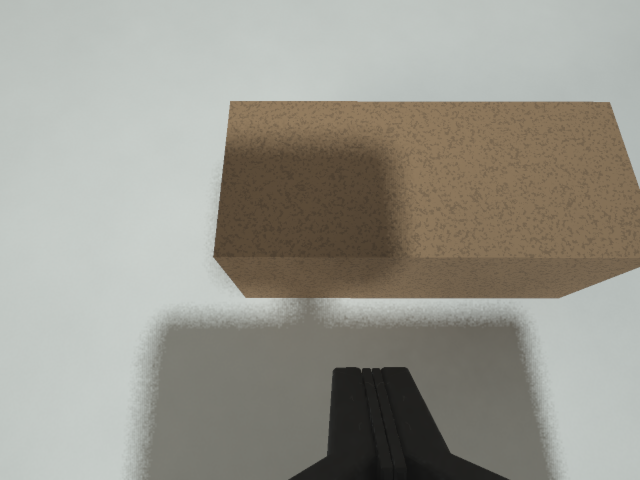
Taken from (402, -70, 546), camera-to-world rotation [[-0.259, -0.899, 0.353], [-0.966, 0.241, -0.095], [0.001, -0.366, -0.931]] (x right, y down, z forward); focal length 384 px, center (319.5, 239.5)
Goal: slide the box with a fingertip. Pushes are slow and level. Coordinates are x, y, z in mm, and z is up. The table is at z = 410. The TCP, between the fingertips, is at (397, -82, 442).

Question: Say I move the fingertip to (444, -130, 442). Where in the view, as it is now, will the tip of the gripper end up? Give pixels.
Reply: (471, 193)

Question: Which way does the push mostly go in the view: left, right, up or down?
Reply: up

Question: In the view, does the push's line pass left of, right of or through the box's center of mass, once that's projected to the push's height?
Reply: Right of it

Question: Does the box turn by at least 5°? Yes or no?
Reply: Yes
